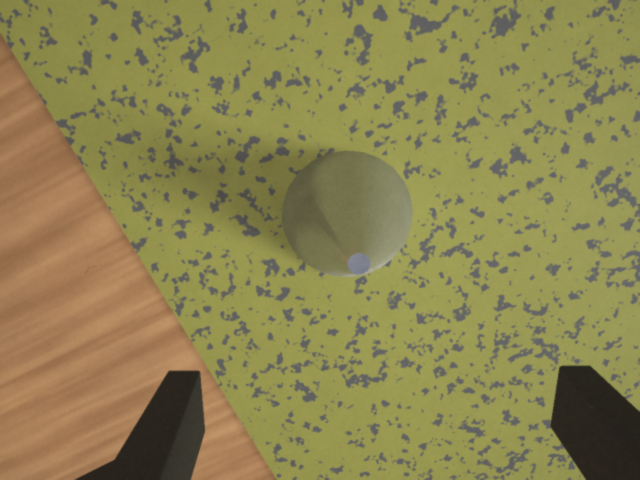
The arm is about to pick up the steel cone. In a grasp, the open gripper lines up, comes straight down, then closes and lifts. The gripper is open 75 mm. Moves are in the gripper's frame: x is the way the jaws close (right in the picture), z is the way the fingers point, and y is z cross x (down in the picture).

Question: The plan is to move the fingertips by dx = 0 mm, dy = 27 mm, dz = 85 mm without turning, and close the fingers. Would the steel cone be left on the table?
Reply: Yes

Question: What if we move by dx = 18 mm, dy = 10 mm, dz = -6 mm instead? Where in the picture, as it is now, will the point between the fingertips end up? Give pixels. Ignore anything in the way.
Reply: (468, 455)

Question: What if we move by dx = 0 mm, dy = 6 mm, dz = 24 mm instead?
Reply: (367, 363)

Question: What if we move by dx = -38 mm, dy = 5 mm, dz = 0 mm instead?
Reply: (203, 422)
